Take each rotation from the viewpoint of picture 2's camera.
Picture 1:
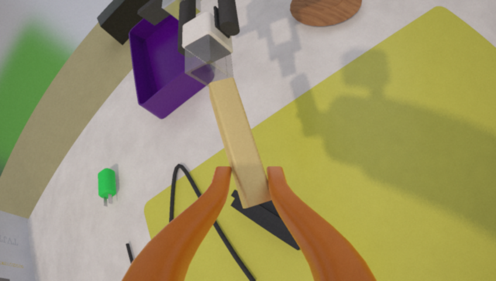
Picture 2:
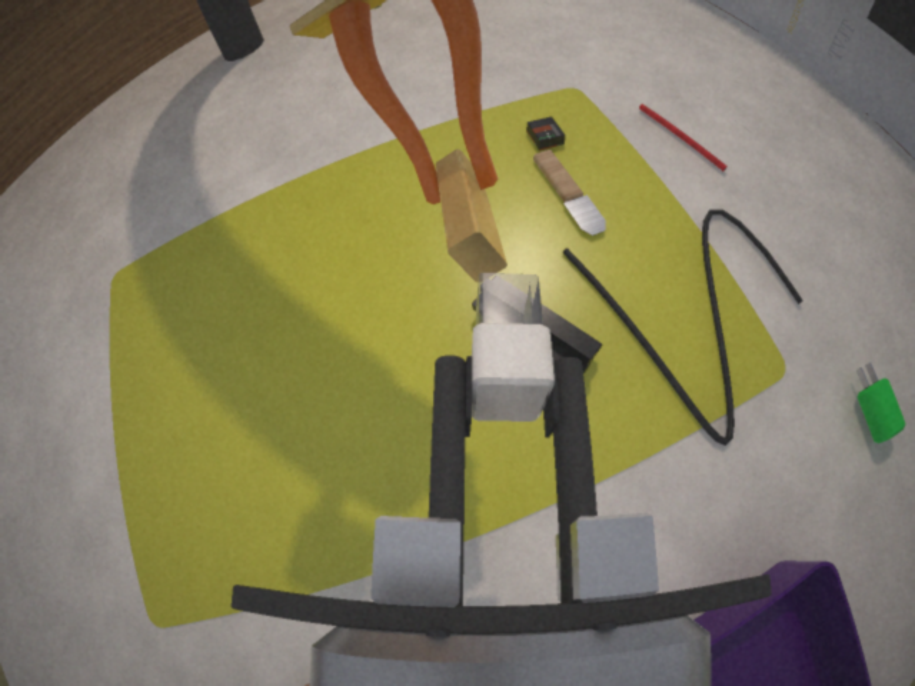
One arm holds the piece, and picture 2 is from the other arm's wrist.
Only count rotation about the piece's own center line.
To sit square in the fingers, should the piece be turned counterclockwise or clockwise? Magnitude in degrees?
Clockwise, 7°
